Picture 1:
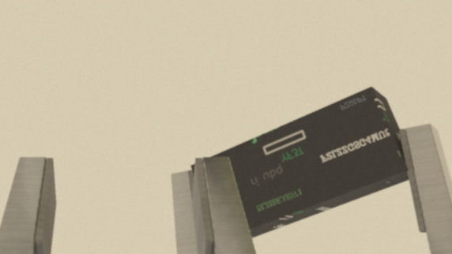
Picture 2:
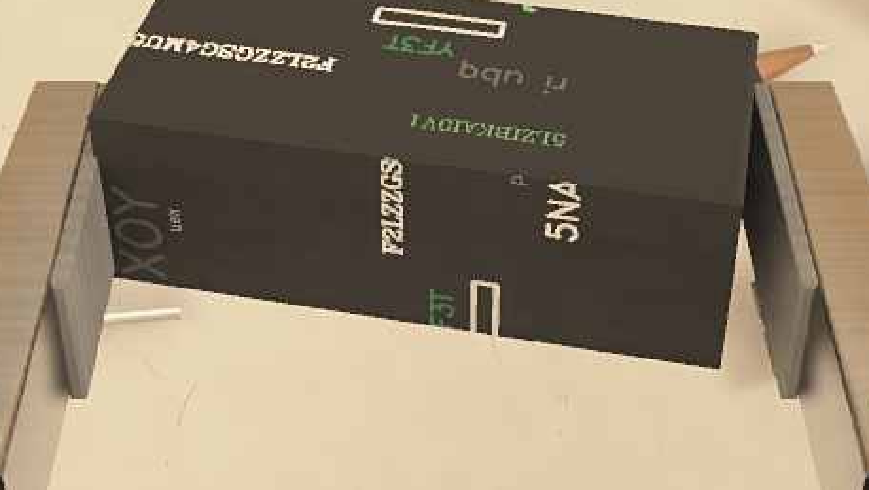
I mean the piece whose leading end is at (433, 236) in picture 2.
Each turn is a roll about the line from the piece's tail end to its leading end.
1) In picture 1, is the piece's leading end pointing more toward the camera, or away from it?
Toward
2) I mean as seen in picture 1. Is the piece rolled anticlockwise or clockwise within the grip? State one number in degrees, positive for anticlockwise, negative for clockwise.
11.7
